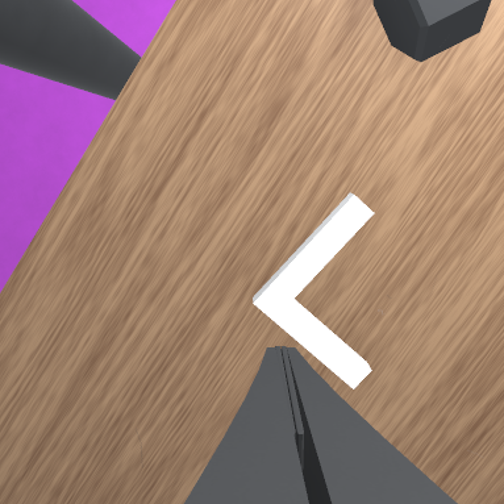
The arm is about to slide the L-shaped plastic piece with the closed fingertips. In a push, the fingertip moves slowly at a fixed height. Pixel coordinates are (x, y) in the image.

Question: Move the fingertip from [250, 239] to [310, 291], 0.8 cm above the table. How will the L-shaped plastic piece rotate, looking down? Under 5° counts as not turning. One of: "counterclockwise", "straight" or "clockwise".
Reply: straight
